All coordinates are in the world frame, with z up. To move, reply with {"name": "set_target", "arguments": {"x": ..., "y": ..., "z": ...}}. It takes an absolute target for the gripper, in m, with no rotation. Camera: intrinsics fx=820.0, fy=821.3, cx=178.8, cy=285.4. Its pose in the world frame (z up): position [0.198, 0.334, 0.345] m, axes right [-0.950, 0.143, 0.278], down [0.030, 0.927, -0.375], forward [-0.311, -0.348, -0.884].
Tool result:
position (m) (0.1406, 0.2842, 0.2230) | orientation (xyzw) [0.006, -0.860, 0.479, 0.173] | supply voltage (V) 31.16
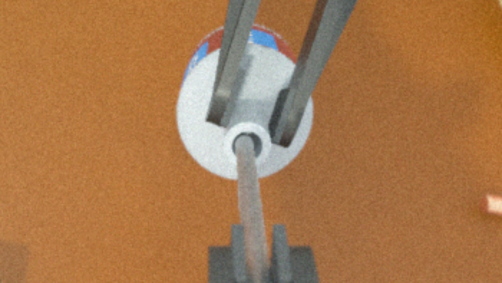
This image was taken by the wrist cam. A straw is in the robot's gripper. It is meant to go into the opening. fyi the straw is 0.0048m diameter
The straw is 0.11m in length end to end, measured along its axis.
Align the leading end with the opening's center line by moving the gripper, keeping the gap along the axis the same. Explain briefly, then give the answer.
Now at (0.1406, 0.2842, 0.2230)
Move by (-0.0009, 0.0009, -0.0005)
x: 0.1406 - 0.0009 = 0.1397
y: 0.2842 + 0.0009 = 0.2851
z: 0.2230 - 0.0005 = 0.2225
Answer: {"name": "set_target", "arguments": {"x": 0.1397, "y": 0.2851, "z": 0.2225}}
